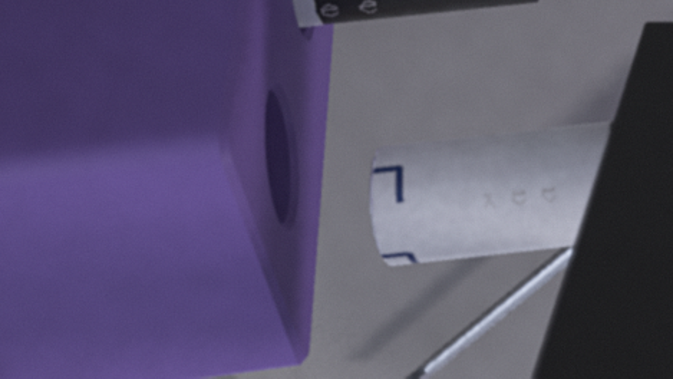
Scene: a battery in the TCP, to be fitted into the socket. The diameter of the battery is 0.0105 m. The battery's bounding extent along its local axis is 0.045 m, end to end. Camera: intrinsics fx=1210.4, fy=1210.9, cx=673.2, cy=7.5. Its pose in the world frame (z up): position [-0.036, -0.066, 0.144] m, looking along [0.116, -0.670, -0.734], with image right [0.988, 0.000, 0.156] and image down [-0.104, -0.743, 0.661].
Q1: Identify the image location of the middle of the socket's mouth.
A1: (282, 155)
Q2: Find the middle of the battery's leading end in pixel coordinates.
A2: (383, 205)
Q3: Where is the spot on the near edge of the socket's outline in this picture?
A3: (267, 156)
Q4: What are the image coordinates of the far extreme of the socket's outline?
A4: (296, 155)
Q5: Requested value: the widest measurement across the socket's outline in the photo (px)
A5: 135 px
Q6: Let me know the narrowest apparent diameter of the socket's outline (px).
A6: 29 px
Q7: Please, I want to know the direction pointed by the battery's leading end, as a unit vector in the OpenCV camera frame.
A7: [-0.99, 0.11, -0.02]
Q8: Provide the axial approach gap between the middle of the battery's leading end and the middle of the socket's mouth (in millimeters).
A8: 9.2 mm
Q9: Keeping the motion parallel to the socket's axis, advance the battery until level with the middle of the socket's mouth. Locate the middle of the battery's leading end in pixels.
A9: (276, 218)
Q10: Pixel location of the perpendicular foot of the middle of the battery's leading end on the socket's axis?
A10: (384, 144)
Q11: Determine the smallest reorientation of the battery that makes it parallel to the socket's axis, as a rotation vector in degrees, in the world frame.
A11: [0, 4, -4]
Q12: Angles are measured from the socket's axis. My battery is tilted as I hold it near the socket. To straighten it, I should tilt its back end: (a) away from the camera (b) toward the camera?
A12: a
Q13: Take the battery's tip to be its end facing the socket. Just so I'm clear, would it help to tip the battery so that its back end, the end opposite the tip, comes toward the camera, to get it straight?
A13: No
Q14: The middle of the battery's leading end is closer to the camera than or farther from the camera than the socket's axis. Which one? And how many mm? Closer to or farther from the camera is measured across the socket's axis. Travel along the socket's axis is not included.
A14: Closer, 4.5 mm
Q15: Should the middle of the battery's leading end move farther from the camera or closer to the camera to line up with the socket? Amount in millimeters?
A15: Farther, 4.5 mm
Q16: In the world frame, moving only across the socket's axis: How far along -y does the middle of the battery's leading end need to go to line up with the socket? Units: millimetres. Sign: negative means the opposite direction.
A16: -0.2
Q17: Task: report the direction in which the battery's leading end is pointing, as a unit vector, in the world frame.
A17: [-1.00, -0.07, -0.07]
